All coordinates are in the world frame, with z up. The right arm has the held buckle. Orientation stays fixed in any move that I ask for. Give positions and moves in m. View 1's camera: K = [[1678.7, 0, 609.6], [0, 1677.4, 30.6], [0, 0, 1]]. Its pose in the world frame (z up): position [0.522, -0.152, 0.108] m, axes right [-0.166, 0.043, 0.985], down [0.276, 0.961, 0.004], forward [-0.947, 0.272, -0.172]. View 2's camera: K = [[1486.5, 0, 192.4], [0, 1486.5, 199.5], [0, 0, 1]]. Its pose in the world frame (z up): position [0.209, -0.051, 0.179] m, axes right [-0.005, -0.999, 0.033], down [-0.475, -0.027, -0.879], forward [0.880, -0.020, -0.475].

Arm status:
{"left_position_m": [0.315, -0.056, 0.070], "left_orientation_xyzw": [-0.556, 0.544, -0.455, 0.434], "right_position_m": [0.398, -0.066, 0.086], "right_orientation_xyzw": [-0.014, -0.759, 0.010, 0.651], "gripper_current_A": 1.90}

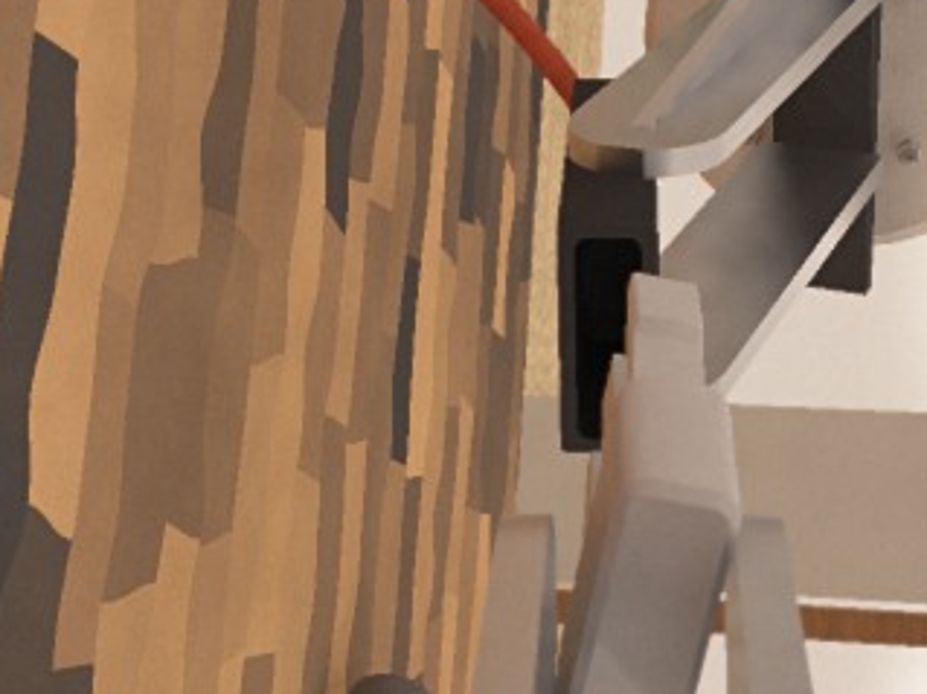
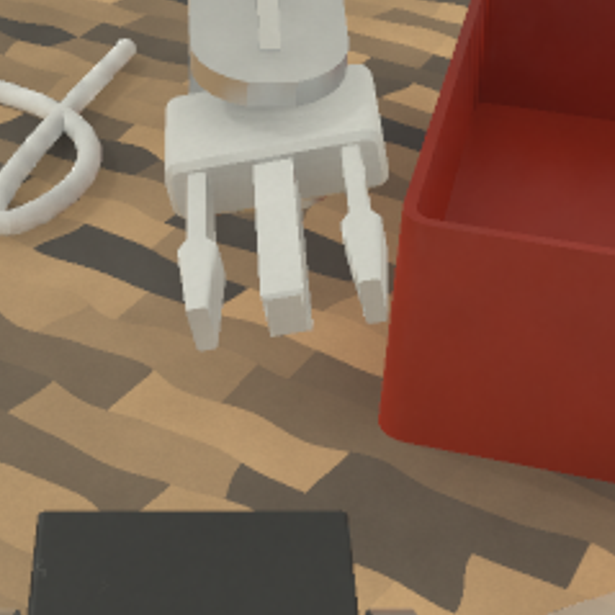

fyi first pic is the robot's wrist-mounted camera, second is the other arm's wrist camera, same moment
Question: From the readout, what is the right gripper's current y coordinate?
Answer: -0.066 m

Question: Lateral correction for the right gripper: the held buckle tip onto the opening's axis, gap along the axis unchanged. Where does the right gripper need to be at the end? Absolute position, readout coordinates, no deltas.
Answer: [0.399, -0.055, 0.082]
